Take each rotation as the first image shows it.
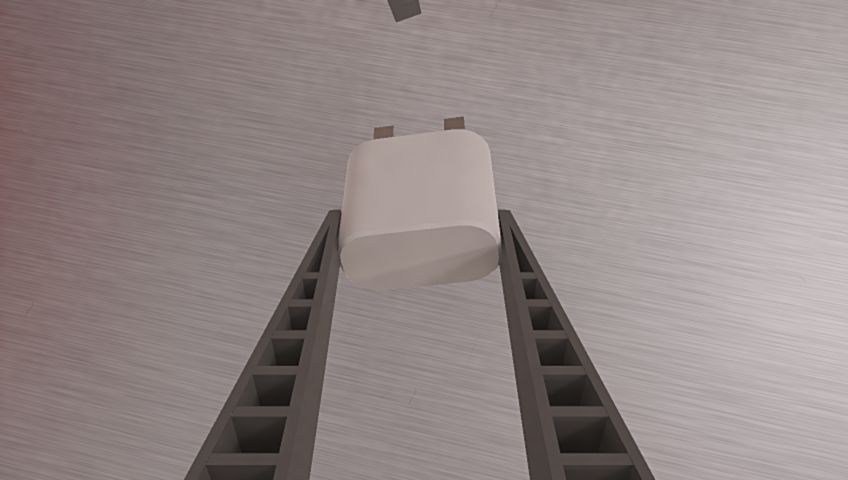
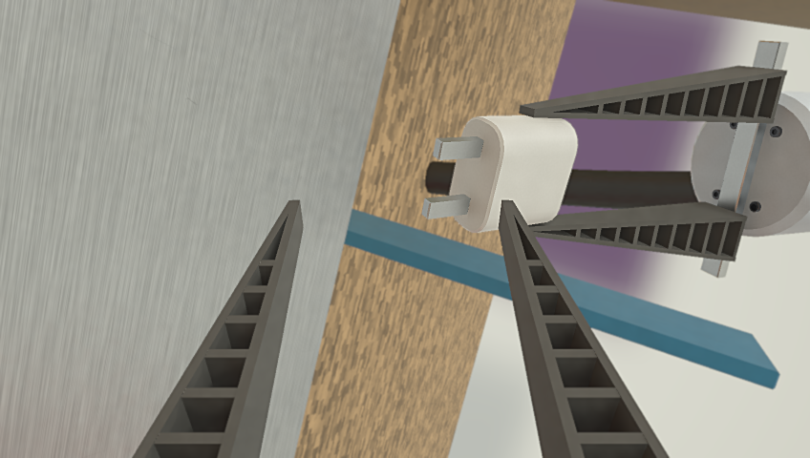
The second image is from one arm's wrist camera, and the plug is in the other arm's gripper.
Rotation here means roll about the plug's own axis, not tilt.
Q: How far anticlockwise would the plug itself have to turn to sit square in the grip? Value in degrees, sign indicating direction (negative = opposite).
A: -9.0

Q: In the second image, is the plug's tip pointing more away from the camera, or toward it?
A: Toward
